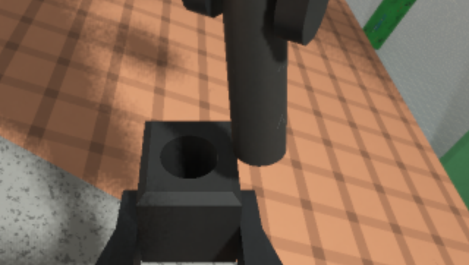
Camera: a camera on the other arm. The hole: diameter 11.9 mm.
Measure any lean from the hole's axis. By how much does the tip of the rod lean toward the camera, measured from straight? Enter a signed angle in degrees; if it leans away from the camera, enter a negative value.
2.7°

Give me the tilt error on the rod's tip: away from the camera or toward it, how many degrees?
Toward the camera, 2.7°

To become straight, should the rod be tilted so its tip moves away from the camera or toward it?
It should be tilted so its tip moves away from the camera.

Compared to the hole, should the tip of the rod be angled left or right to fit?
Left.

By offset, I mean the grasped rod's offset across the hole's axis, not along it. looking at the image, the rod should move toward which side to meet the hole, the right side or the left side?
the left side

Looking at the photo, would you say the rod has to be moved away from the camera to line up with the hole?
Yes
